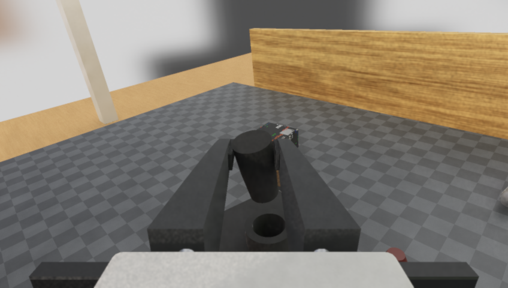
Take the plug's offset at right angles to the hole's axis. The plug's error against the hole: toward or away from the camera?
Away
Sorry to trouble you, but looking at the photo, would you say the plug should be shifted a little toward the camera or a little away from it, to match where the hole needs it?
toward
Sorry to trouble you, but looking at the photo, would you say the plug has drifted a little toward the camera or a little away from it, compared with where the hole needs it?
away
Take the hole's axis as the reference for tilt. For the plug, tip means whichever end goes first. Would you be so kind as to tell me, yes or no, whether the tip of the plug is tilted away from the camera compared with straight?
Yes
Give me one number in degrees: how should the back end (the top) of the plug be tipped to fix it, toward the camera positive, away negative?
-6°
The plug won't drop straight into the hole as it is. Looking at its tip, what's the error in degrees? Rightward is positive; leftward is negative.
+6°
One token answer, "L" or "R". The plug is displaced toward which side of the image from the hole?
L
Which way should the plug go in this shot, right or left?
It should go right.
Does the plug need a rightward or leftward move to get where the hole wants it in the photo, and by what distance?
Rightward, 1.1 mm
